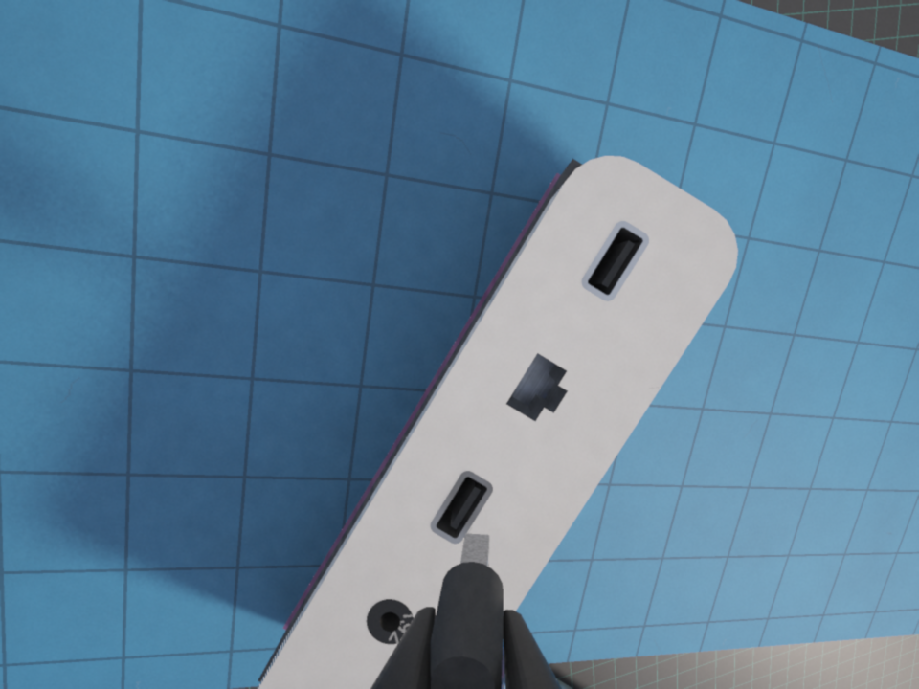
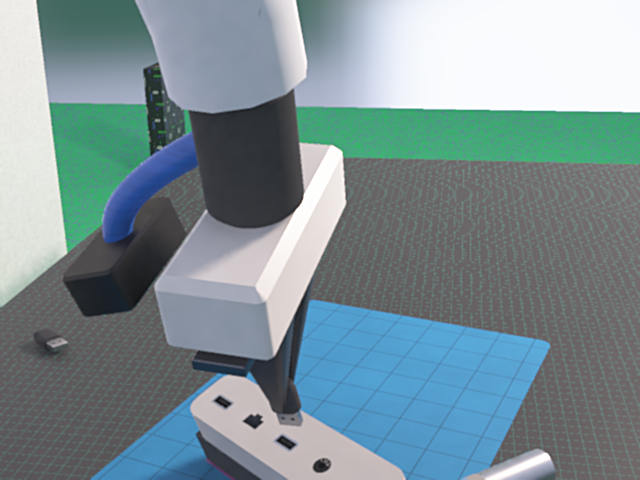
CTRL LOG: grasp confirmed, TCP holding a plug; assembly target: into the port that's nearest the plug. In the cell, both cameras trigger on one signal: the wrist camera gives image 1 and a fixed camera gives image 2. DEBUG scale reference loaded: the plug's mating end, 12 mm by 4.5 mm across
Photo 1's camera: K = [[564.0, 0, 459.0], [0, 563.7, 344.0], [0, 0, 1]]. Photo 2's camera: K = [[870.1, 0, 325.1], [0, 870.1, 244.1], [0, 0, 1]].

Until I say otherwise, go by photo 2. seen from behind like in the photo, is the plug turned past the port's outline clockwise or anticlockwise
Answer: anticlockwise
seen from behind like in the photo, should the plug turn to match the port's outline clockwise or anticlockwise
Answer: clockwise
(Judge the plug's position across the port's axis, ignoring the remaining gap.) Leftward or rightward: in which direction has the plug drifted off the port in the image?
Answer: Rightward
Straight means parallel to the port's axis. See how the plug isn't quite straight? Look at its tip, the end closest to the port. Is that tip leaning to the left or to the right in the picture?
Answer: Left
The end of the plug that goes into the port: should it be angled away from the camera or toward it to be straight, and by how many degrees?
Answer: Toward the camera, 6°
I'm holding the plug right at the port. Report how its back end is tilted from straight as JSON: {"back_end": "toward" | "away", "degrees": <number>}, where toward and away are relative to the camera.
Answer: {"back_end": "toward", "degrees": 6}
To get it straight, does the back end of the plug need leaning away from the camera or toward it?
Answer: Away from the camera
